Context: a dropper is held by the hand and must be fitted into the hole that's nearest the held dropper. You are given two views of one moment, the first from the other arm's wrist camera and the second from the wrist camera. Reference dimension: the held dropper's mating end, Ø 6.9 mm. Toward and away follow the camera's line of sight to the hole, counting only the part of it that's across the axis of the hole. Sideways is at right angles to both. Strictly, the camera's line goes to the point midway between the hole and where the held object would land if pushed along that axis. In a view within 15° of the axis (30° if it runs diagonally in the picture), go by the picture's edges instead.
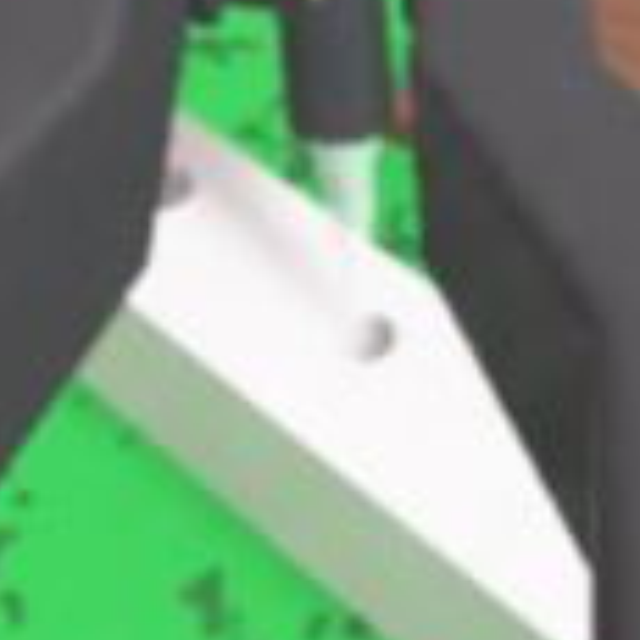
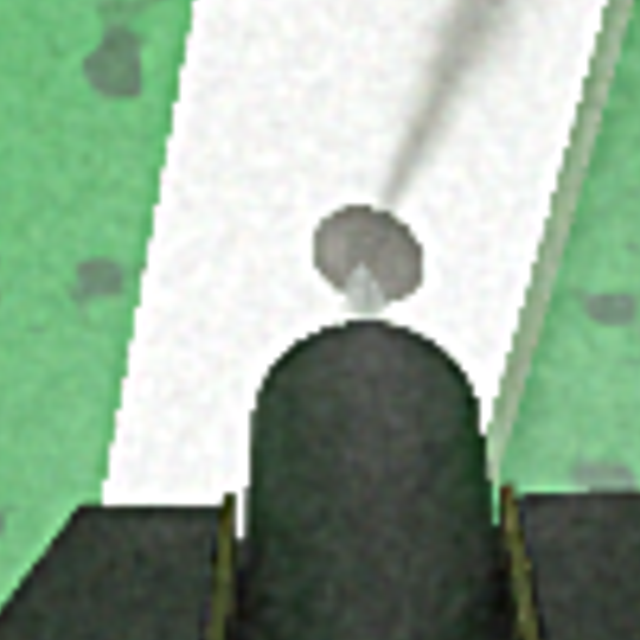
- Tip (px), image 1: (360, 311)
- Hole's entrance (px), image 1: (364, 337)
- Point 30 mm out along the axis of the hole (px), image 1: (341, 131)
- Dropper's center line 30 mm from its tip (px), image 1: (334, 45)
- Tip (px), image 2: (361, 277)
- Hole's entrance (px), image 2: (367, 256)
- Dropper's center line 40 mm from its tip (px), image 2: (371, 588)
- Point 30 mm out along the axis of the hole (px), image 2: (199, 559)
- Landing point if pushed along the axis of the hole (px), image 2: (376, 250)
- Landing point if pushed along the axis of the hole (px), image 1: (362, 332)
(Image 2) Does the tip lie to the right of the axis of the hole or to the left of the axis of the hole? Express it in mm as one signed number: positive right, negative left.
0
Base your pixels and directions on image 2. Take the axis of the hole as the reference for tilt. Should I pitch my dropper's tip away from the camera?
No.
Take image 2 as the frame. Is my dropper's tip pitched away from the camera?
Yes.
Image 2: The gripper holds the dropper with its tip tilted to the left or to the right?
The tip is tilted to the left.
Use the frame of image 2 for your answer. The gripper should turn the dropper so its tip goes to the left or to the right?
So the tip goes to the right.
